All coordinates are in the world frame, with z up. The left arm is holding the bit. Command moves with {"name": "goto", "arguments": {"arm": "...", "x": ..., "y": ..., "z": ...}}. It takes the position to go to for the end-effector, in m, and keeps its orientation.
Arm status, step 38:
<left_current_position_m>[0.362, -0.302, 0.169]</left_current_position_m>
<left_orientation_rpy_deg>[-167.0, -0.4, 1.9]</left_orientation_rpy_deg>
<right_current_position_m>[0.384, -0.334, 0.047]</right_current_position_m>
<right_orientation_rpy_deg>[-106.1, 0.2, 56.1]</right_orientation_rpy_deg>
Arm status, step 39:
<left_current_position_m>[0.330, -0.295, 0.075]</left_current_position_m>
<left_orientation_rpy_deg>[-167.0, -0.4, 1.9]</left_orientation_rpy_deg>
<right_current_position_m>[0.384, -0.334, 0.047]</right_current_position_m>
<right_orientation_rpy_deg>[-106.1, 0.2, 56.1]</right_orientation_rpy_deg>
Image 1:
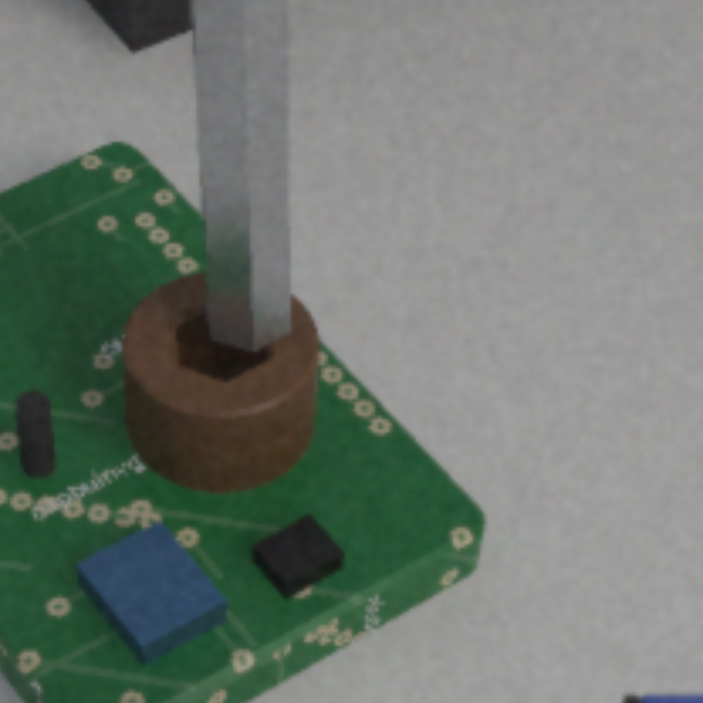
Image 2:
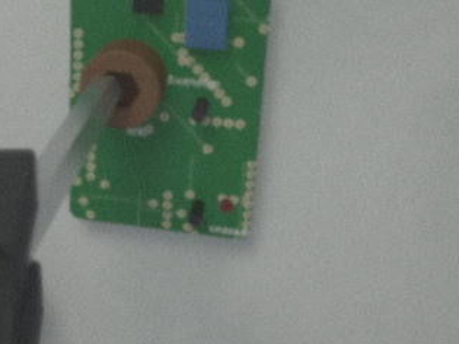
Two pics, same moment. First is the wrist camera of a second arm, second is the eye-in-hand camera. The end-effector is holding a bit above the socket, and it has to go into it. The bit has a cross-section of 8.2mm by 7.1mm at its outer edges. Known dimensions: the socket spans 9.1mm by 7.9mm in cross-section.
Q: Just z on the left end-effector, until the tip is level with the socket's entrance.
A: {"name": "goto", "arguments": {"arm": "left", "x": 0.330, "y": -0.295, "z": 0.075}}

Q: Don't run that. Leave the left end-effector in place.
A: {"name": "goto", "arguments": {"arm": "left", "x": 0.330, "y": -0.295, "z": 0.075}}
